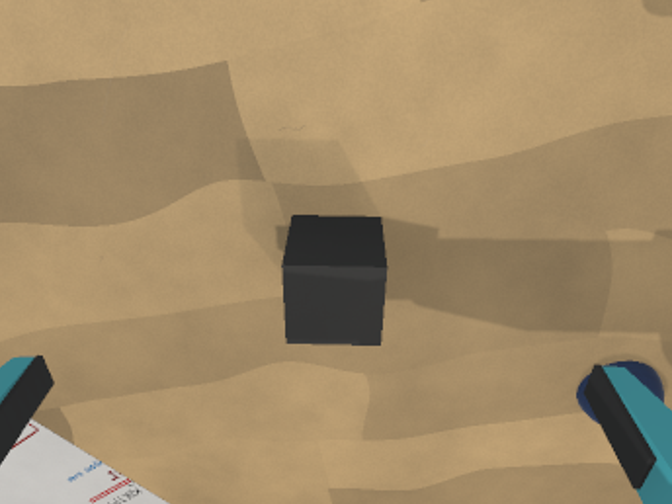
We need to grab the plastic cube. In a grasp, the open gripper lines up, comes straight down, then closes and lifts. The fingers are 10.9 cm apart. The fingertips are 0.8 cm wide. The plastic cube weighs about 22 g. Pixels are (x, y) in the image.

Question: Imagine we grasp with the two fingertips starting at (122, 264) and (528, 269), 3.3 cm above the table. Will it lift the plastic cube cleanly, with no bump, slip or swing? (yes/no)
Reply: no
